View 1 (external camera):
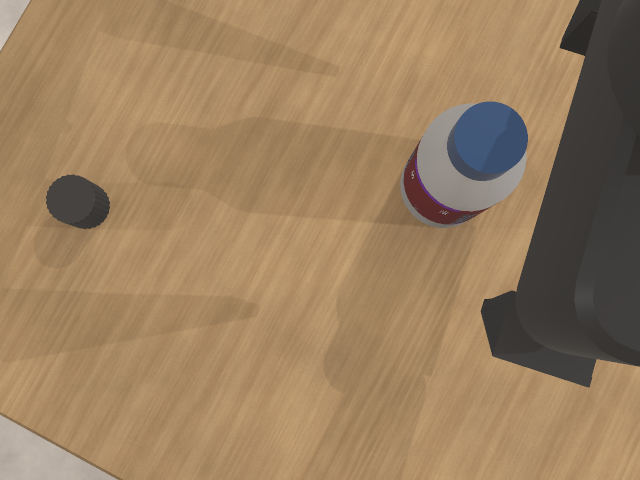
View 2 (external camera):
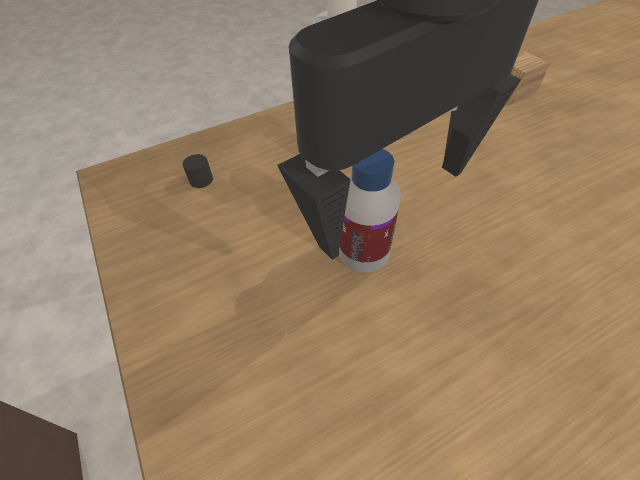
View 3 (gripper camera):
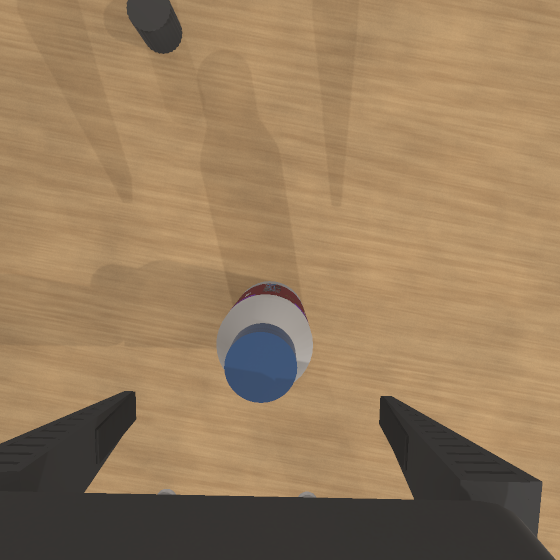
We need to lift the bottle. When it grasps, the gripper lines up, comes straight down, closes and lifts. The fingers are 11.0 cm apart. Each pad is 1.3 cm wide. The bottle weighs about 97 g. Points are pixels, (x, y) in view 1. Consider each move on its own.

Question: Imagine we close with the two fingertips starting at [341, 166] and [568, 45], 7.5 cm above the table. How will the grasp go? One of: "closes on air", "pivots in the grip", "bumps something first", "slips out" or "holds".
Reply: slips out

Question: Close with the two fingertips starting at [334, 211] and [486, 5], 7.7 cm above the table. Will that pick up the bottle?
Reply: No

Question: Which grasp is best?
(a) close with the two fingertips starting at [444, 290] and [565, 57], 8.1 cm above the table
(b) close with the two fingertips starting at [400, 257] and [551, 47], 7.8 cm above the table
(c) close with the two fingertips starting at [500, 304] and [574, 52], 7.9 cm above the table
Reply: (b)

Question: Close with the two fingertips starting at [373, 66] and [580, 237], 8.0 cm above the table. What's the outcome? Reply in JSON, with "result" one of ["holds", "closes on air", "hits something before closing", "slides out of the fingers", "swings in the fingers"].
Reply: {"result": "holds"}

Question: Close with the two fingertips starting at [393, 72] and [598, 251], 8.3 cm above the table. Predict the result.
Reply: It's held firmly, and lifts cleanly.

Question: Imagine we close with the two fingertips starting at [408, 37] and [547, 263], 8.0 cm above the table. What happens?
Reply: It's held firmly, and lifts cleanly.

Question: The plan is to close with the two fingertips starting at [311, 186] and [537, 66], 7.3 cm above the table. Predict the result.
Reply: It slips out as the fingers close.

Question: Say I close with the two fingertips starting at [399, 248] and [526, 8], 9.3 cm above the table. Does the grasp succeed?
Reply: Yes

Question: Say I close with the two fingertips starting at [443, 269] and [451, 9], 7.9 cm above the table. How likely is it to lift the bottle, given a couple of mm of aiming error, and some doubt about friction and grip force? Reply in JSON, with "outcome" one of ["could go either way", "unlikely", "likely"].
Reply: {"outcome": "could go either way"}
